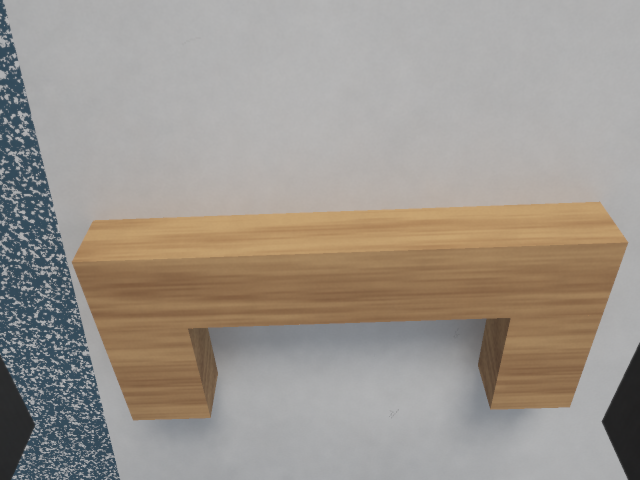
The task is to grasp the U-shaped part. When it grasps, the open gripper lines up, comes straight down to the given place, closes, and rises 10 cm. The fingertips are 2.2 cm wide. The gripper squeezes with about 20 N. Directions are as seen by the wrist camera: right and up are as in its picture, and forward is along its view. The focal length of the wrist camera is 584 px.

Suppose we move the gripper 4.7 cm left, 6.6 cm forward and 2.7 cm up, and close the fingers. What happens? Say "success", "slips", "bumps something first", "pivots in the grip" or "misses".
bumps something first

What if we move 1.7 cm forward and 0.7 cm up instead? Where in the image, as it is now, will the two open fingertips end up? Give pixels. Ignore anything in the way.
(62, 325) and (574, 322)
